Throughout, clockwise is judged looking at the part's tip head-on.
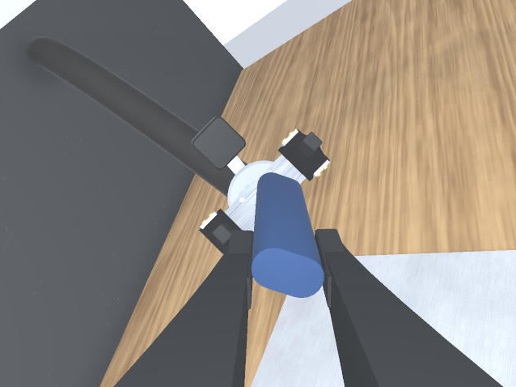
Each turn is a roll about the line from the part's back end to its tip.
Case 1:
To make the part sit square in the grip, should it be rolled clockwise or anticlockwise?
clockwise
